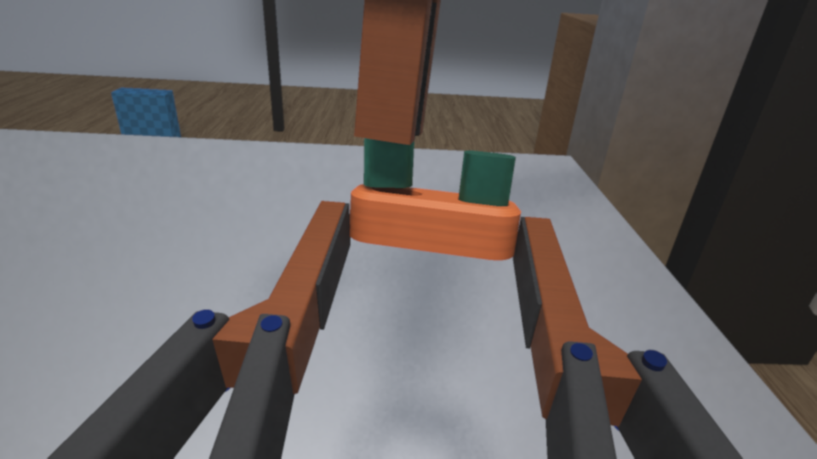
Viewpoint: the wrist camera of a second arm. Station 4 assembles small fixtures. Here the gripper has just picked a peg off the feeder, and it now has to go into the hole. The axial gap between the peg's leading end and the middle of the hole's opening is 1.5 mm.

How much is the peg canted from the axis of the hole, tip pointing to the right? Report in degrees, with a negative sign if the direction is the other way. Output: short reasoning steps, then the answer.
Tip at (388, 184)
10 mm back along its center line: (389, 153)
If it were straight, that would be at (390, 153)
The difference has a component of 1.3 px to the left
At about 3.2 px/mm, that's 1.3 / 3.2 = 0.4 mm
Its tail end leans asin(0.4 / 10) = 2° that way, so its tip points to the right
So: 2

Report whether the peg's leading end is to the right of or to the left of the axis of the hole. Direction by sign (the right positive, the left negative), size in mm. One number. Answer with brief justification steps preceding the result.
Tip at (388, 184), hole at (397, 190)
Gap along the axis ≈ 1.5 mm
Pushed straight in, it lands at (387, 189)
Its miss has a component of 9.8 px to the left
Scale that way ≈ 3.13 px/mm
Offset = 9.8 / 3.13 = 3.1 mm
So: -3.1

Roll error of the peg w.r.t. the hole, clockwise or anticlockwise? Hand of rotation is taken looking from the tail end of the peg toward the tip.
Anticlockwise

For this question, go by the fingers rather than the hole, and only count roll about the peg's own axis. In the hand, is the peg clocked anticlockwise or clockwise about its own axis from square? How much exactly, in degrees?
15° anticlockwise

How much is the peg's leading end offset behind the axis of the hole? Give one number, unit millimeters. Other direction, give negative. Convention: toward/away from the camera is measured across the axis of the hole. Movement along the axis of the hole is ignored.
0.6
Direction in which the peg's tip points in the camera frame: [-0.04, 0.95, 0.31]
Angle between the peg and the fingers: 5°
